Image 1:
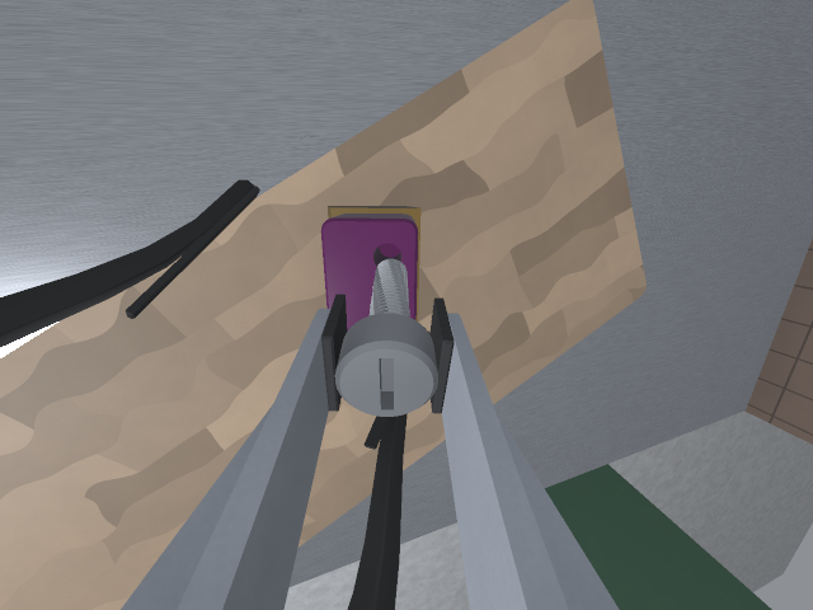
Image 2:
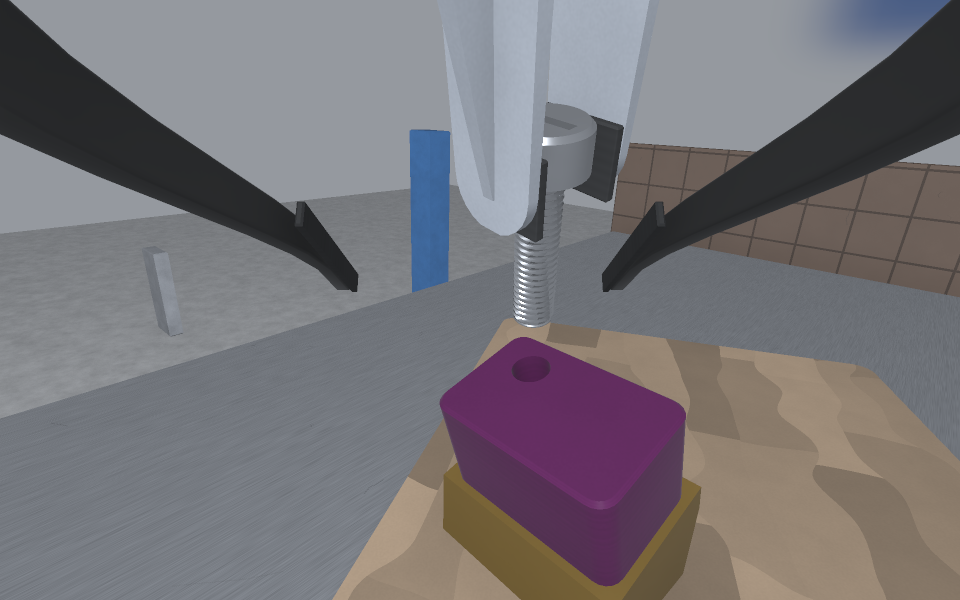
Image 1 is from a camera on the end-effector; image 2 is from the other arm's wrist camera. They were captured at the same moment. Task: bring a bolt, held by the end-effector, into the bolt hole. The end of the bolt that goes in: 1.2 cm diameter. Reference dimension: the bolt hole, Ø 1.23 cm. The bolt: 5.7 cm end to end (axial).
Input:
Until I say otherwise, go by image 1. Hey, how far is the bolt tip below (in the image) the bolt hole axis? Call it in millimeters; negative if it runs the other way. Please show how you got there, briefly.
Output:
Tip at (391,272), bolt hole at (387,257)
Gap along the axis ≈ 19.8 mm
Pushed straight in, it lands at (392,261)
Its miss has a component of 4.2 px down in the image
Scale that way ≈ 2.29 px/mm
Offset = 4.2 / 2.29 = 1.8 mm
Answer: +1.8

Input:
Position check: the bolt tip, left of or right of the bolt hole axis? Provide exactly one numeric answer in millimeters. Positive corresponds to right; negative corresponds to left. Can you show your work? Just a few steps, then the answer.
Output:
Tip at (391,272), bolt hole at (387,257)
Gap along the axis ≈ 19.8 mm
Pushed straight in, it lands at (392,261)
Its miss has a component of 5.3 px right
Scale that way ≈ 2.31 px/mm
Offset = 5.3 / 2.31 = 2.3 mm
Answer: +2.3

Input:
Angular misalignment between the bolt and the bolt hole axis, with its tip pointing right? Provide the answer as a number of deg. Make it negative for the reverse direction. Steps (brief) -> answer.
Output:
Tip at (391,272)
50 mm back along its center line: (387,363)
If it were straight, that would be at (382,326)
The difference has a component of 3.9 px right
At about 4.35 px/mm, that's 3.9 / 4.35 = 0.9 mm
Its rear end leans asin(0.9 / 50) = 1° that way, so its tip points left
Answer: -1

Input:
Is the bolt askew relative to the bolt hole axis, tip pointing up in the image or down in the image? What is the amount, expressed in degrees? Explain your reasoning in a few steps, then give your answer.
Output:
Tip at (391,272)
50 mm back along its center line: (387,363)
If it were straight, that would be at (382,326)
The difference has a component of 39.7 px down in the image
At about 3.91 px/mm, that's 39.7 / 3.91 = 10.2 mm
Its rear end leans asin(10.2 / 50) = 12° that way, so its tip points up in the image
Answer: up, 12 degrees

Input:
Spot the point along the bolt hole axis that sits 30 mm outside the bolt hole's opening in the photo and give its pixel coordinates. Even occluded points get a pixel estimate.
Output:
(383,274)

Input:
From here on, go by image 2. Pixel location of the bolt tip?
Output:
(532,315)

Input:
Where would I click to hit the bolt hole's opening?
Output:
(530,368)

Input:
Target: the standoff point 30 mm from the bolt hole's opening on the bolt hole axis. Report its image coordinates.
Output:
(517,287)

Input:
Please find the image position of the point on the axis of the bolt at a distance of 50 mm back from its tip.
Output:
(542,150)

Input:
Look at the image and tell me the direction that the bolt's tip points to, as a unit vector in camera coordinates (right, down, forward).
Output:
[0.02, 0.76, 0.65]

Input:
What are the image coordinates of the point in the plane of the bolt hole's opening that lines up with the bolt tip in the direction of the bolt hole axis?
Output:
(540,366)

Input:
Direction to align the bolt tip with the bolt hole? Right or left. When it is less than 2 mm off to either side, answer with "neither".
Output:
left

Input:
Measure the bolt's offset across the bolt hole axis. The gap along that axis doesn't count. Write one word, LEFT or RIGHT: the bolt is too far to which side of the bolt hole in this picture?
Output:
RIGHT
